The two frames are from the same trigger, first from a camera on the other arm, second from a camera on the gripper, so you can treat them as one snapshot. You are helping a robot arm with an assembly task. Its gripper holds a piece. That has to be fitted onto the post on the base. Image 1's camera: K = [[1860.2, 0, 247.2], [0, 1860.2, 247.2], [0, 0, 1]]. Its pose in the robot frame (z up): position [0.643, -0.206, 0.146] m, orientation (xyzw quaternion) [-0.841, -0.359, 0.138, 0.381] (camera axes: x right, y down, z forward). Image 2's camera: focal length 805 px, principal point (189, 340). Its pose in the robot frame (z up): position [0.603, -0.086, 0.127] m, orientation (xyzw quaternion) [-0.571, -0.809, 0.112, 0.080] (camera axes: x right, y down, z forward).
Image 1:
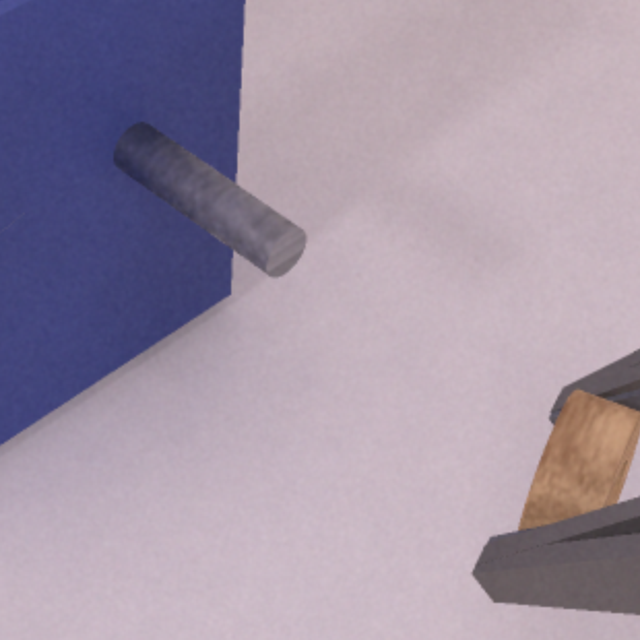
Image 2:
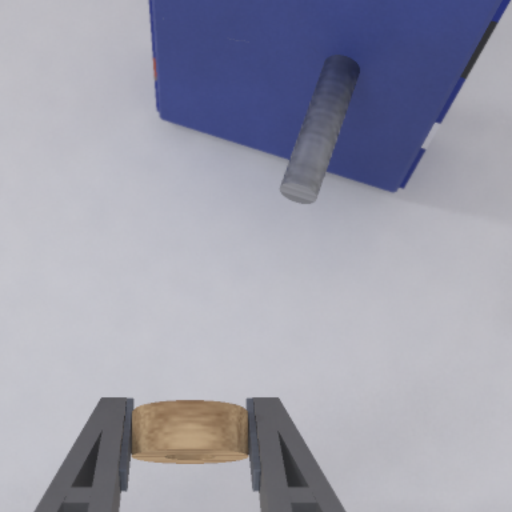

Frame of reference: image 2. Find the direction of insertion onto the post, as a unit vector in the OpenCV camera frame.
[0.33, -0.91, 0.26]
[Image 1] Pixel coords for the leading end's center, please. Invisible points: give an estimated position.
(546, 471)
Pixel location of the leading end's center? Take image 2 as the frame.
(189, 410)
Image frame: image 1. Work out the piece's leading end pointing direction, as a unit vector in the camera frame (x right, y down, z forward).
[-0.90, -0.32, 0.29]
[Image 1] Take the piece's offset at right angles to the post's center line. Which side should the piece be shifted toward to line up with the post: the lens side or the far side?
the far side
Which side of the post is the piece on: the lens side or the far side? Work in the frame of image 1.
the lens side
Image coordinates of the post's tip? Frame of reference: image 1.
(286, 253)
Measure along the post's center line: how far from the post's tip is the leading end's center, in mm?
41 mm
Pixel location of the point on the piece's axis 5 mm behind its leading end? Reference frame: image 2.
(189, 443)
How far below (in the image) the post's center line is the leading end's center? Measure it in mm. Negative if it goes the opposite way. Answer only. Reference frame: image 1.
3
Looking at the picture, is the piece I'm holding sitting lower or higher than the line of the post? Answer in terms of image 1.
lower
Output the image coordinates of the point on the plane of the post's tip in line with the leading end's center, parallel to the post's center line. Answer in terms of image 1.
(258, 266)
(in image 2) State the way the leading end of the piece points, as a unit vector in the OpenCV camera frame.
[0.00, -0.96, 0.27]
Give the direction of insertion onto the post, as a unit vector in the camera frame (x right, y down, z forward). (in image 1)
[-0.70, -0.50, 0.50]
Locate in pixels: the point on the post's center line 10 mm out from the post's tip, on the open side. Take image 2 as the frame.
(279, 245)
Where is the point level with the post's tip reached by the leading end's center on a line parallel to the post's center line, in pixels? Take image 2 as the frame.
(271, 182)
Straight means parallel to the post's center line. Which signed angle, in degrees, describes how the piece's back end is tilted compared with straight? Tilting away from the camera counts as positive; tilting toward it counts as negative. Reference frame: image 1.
+13°
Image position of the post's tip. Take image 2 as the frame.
(298, 193)
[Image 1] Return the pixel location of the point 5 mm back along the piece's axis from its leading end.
(593, 489)
